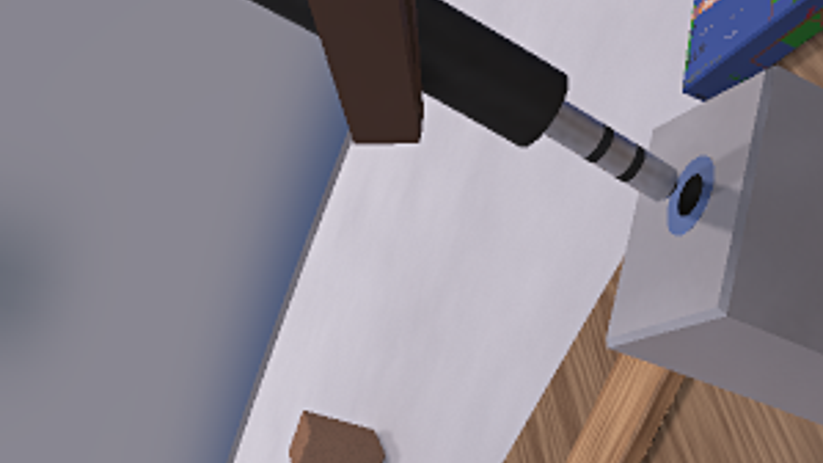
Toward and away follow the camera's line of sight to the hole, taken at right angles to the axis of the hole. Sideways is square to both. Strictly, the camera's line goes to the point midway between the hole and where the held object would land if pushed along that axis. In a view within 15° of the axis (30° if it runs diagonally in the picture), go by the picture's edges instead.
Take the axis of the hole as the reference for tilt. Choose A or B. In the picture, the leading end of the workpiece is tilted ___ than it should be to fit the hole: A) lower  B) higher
A
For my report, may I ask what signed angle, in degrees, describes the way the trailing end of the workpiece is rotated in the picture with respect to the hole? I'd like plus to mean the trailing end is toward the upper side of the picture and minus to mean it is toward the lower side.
+9°
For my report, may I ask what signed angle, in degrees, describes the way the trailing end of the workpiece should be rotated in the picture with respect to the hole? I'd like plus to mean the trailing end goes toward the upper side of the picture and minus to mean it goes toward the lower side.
-9°
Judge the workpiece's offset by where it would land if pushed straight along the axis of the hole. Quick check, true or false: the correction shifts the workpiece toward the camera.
True
